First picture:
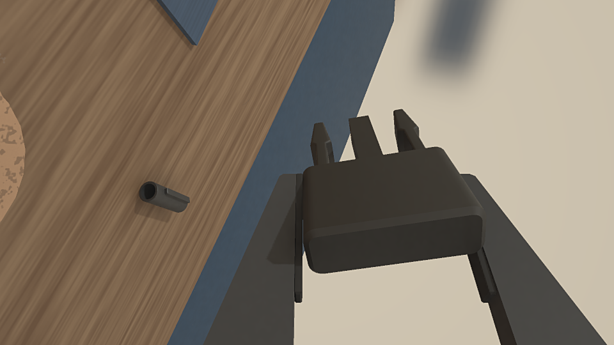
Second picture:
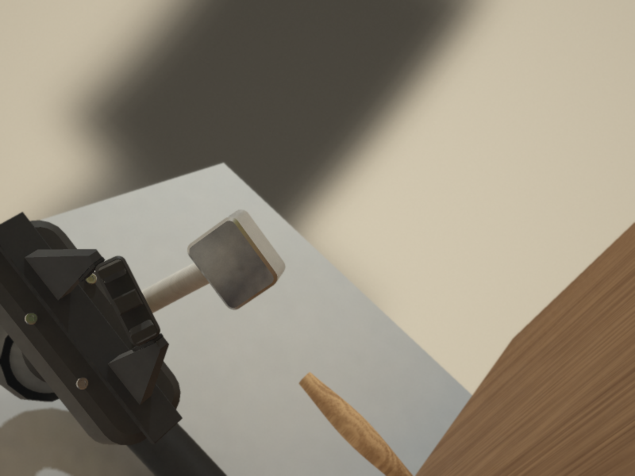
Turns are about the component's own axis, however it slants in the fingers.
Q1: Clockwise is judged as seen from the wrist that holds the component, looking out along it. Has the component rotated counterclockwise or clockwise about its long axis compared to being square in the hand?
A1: counterclockwise
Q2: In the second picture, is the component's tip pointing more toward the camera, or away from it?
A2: toward
